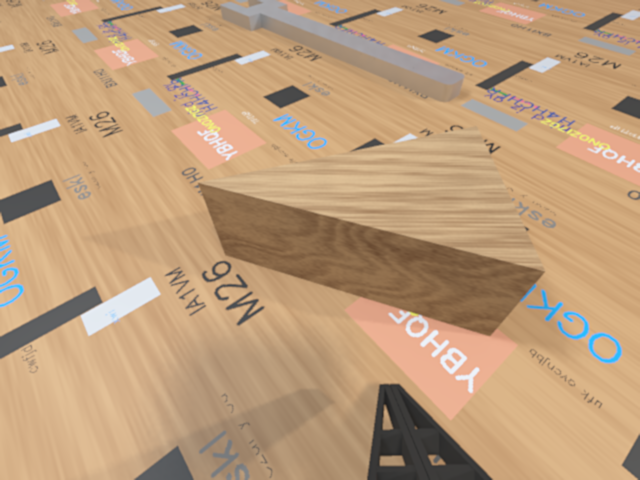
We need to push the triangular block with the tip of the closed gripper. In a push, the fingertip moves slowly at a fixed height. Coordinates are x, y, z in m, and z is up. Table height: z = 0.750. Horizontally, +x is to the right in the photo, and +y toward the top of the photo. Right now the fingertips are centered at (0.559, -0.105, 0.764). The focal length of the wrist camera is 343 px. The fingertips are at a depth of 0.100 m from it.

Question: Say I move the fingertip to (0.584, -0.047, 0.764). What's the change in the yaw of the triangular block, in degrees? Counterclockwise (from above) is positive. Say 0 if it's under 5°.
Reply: 29
